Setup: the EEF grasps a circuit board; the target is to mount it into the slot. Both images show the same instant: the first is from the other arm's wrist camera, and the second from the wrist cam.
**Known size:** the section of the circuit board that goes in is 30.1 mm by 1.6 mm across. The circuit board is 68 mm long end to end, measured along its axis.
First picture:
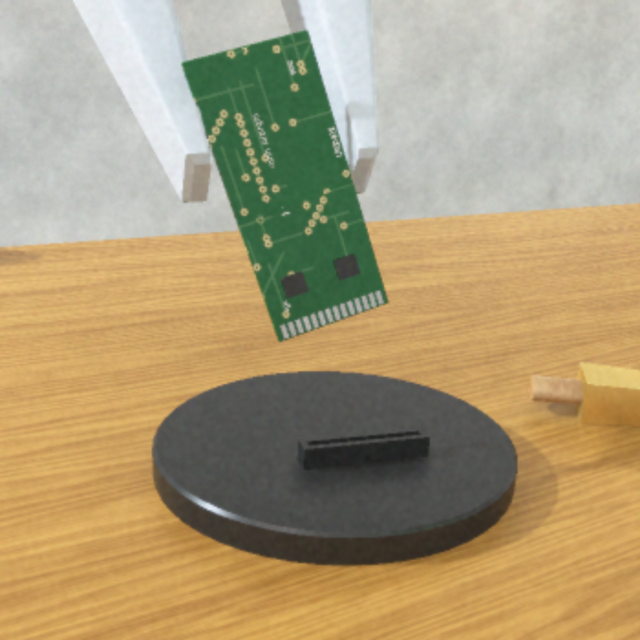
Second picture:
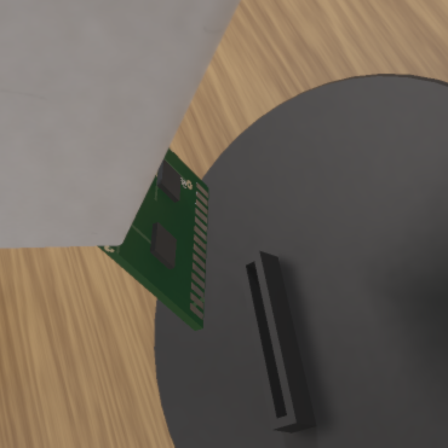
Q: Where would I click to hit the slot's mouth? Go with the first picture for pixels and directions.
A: (365, 438)
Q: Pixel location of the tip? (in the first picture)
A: (334, 321)
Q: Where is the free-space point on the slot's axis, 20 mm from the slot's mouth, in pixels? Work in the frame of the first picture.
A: (370, 367)
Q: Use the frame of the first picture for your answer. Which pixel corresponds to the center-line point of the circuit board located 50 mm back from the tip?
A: (270, 124)
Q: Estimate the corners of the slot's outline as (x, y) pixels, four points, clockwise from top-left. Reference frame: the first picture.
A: (306, 441), (418, 430), (421, 434), (309, 445)
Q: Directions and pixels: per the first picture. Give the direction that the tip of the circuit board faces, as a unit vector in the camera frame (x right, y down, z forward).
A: [0.23, 0.88, 0.41]
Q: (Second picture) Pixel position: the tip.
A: (203, 255)
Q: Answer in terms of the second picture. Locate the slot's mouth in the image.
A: (265, 336)
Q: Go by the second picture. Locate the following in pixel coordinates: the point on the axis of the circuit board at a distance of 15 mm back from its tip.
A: (151, 206)
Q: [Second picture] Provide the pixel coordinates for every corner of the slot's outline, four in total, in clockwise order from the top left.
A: (245, 265), (254, 261), (287, 415), (276, 418)
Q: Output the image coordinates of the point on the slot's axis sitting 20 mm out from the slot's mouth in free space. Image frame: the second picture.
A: (195, 318)
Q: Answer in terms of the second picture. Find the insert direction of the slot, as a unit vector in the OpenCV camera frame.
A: [0.78, 0.30, 0.55]
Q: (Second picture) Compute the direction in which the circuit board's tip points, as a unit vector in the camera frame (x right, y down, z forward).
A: [0.65, 0.61, 0.45]
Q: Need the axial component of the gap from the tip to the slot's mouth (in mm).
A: 28.5 mm
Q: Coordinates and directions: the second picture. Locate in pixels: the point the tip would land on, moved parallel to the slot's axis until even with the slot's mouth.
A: (304, 286)
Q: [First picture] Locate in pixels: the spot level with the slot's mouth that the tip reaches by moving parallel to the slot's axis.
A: (329, 421)
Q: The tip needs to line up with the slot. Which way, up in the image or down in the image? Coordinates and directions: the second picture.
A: Down
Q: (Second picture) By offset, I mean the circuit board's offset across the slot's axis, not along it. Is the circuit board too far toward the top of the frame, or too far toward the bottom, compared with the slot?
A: Too far toward the top
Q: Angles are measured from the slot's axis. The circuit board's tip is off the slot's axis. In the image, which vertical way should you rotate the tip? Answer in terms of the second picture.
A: Up
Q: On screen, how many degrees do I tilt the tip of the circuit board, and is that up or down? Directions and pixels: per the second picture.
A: 20.2°, up
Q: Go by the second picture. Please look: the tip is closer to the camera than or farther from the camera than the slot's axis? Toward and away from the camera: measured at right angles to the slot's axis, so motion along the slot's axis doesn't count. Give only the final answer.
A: Closer
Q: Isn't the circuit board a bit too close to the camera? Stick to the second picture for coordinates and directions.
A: Yes
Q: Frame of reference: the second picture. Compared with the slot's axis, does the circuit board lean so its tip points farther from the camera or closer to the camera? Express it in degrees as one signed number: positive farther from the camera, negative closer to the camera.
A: -1.0
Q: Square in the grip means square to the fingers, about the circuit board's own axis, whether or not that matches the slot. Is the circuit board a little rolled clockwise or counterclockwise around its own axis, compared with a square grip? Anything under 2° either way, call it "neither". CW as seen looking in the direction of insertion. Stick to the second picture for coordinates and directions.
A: neither
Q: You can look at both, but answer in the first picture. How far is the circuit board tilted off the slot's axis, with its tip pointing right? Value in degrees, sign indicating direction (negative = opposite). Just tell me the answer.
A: 20.0
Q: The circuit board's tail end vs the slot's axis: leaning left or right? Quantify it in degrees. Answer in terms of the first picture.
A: Left, 20.0°
